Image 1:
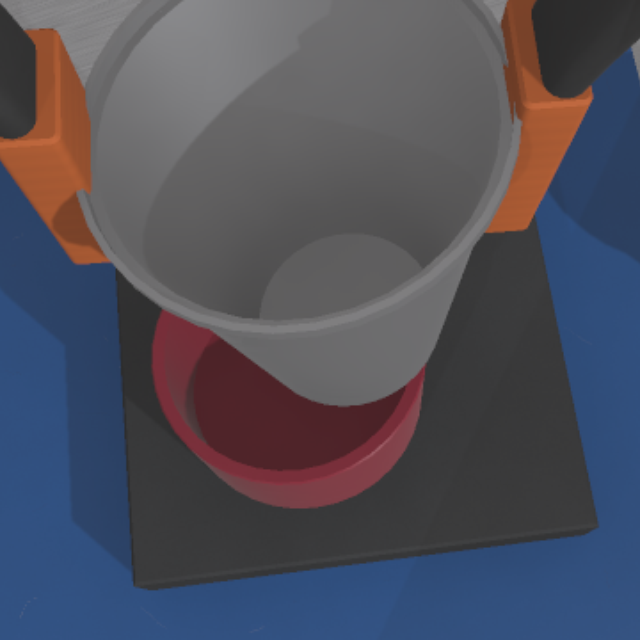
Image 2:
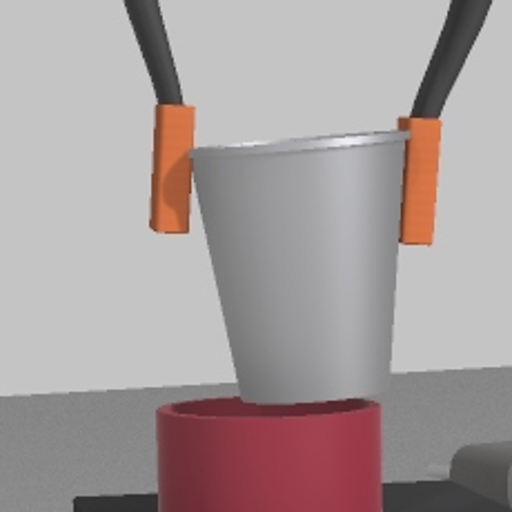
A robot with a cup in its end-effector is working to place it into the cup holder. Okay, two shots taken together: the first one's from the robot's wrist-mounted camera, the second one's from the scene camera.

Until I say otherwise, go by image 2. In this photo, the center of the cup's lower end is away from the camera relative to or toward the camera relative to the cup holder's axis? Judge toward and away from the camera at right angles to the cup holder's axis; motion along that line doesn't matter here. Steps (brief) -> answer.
Image 2: tip at (315, 393), cup holder at (268, 406)
Image 1: tip at (347, 316), cup holder at (287, 348)
Let g be the gap along the axis, d the offset away from image 2's camera, and s the offset to the right in image 2
s ≈ 12.3 mm
In image 2 it looks 3.1 mm out along the axis: 0.99 g + 0.1 d = 3.1
In image 1 it looks 2.2 mm out along the axis: 0.38 g + 0.85 d - 0.37 s = 2.2
Solving: g = 2.4 mm, d = 6.9 mm
Answer: away
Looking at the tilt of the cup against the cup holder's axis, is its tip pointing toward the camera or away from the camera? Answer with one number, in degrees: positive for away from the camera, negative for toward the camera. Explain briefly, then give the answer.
If it were straight, the cup would be seen about 84° from end-on
It's seen about 84° from end-on
Its upper end leans 84 - 84 = 0°
Answer: 0
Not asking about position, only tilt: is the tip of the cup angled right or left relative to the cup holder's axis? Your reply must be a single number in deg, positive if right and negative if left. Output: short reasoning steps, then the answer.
Tip at (315, 393)
50 mm back along its center line: (300, 200)
If it were straight, that would be at (312, 200)
The difference has a component of 11.7 px left
At about 3.87 px/mm, that's 11.7 / 3.87 = 3.0 mm
Its upper end leans asin(3.0 / 50) = 3° that way, so its tip points right
Answer: 3
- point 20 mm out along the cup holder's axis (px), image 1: (273, 309)
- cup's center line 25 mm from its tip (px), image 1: (331, 262)
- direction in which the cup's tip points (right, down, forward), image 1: [0.13, 0.23, 0.96]
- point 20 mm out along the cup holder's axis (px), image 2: (266, 329)
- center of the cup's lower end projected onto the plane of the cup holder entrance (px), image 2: (315, 402)
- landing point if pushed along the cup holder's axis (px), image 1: (347, 321)
